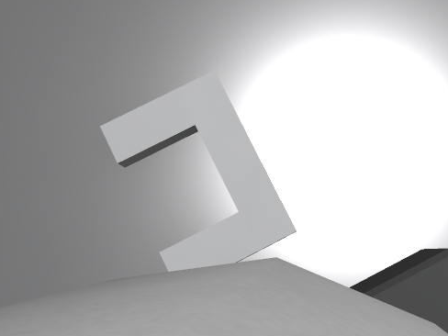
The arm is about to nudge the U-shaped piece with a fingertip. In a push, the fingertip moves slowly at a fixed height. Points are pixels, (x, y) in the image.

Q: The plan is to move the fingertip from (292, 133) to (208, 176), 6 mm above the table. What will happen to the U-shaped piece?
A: It slides along with almost no turn.

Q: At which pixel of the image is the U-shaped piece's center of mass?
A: (209, 174)

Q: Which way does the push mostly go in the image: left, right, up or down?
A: left
